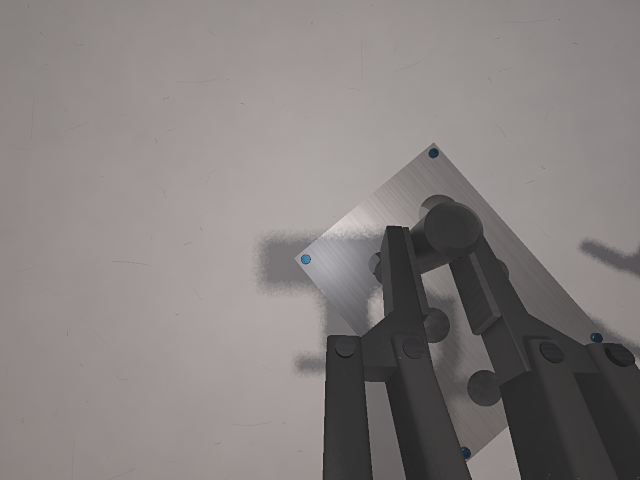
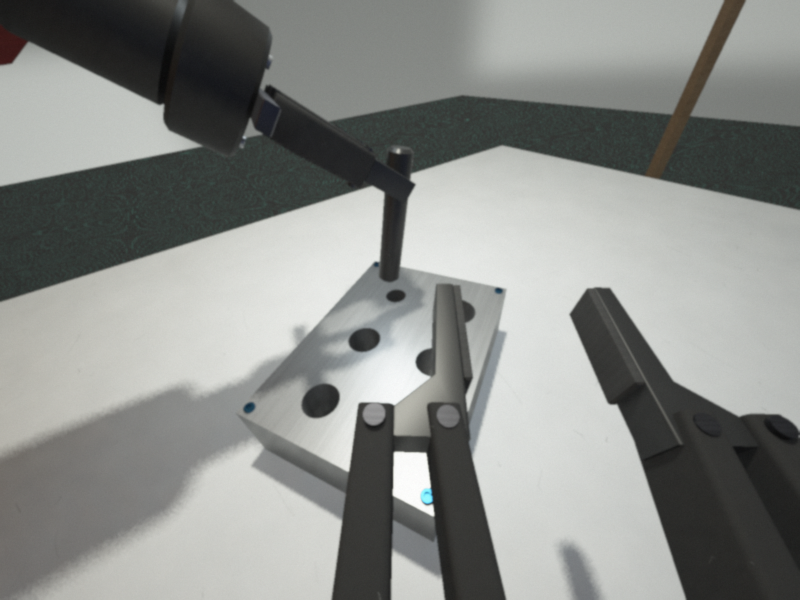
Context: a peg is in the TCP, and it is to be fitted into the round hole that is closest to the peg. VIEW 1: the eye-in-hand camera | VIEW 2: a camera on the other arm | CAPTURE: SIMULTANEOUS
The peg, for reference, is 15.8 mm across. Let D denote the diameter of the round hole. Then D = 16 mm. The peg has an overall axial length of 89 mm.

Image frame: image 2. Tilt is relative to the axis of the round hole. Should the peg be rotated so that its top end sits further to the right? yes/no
no
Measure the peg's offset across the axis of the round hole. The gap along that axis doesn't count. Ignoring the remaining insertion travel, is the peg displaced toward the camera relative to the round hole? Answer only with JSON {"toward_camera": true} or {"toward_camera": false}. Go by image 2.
{"toward_camera": true}
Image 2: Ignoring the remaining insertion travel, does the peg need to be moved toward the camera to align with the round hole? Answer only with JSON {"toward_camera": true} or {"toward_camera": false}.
{"toward_camera": false}
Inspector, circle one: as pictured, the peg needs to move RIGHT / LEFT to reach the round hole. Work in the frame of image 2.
Right
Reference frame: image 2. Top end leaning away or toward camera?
away
